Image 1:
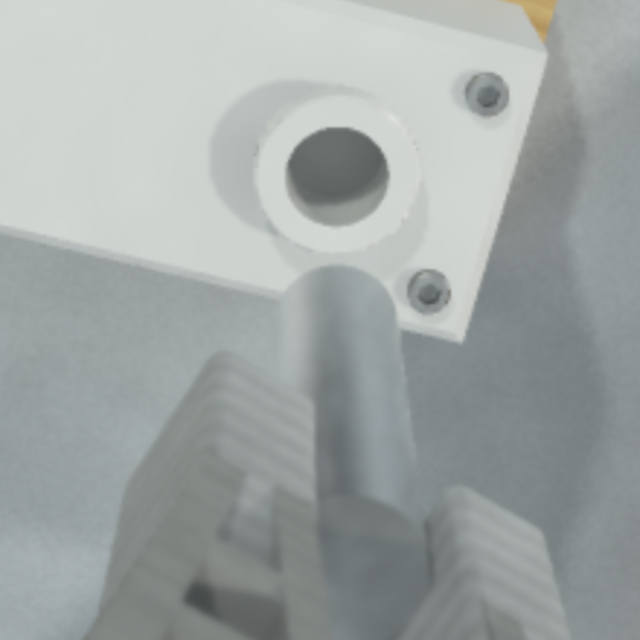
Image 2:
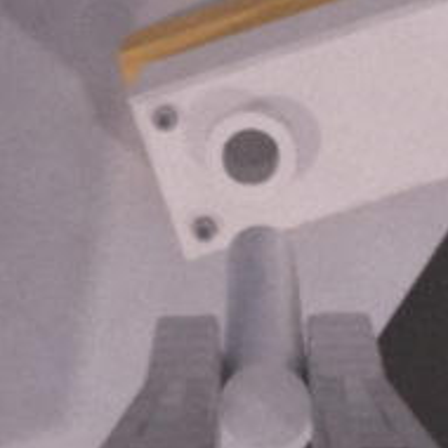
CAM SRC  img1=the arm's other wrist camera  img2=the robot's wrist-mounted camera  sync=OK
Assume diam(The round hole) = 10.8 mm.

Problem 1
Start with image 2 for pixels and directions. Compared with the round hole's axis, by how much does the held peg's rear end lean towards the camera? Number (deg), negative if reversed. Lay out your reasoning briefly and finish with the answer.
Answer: If it were straight, the held peg would be seen about 24° from end-on
It's seen about 24° from end-on
Its rear end leans 24 - 24 = 0°
=> 0
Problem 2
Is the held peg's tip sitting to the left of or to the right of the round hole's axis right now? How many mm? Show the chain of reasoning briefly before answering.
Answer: Tip at (261, 257), round hole at (250, 157)
Gap along the axis ≈ 42.2 mm
Pushed straight in, it lands at (258, 160)
Its miss has a component of 7.3 px to the right
Scale that way ≈ 5.49 px/mm
Offset = 7.3 / 5.49 = 1.3 mm
=> 1.3 mm right
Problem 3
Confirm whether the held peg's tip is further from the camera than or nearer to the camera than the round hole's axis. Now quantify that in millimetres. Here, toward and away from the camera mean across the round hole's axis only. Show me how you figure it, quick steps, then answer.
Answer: Image 2: tip at (261, 257), round hole at (250, 157)
Image 1: tip at (335, 323), round hole at (337, 177)
Let g be the gap along the axis, d the offset away from image 2's camera, and s the offset to the right in image 2
s ≈ 1.3 mm
In image 2 it looks 14.0 mm out along the axis: 0.32 g + 0.95 d - 0.01 s = 14.0
In image 1 it looks 11.5 mm out along the axis: 0.3 g - 0.77 d - 0.56 s = 11.5
Solving: g = 42.2 mm, d = 0.5 mm
=> 0.5 mm further
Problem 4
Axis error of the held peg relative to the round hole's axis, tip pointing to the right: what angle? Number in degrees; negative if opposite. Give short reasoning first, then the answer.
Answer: Tip at (261, 257)
30 mm back along its center line: (264, 368)
If it were straight, that would be at (264, 368)
The difference has a component of 0.0 px to the left
At about 8.77 px/mm, that's 0.0 / 8.77 = 0.0 mm
Its rear end leans asin(0.0 / 30) = 0° that way
=> 0
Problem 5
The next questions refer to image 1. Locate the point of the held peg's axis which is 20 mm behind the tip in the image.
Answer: (340, 437)
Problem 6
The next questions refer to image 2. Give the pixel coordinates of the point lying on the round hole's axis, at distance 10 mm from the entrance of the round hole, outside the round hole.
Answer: (251, 176)
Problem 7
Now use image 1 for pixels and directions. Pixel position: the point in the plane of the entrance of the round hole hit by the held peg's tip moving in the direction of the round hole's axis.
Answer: (329, 165)
